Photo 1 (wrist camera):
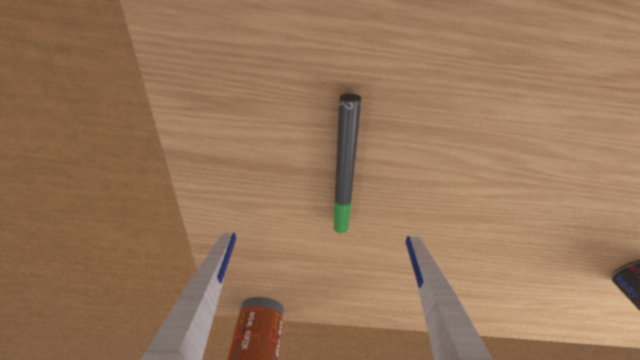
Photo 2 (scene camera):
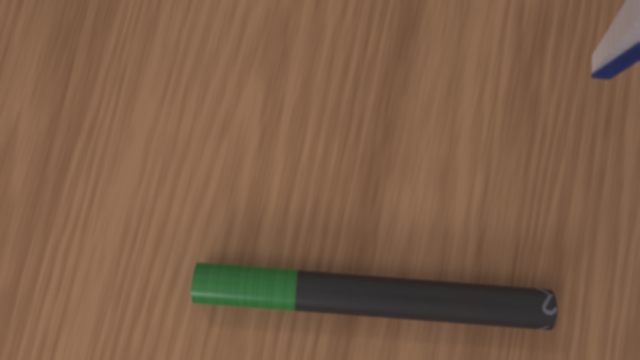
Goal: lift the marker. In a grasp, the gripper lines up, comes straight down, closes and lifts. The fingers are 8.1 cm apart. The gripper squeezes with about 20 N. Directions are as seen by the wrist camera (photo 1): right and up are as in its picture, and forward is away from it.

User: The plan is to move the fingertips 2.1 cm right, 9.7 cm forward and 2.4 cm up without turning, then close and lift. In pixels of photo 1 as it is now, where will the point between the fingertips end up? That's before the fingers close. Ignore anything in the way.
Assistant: (344, 183)

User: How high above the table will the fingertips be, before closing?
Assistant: 2.0 cm

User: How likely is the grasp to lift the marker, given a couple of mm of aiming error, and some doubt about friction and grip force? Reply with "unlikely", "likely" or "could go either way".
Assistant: unlikely

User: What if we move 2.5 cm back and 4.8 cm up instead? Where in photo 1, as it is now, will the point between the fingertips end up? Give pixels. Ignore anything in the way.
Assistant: (320, 123)

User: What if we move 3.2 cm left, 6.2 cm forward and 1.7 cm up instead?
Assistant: (276, 193)
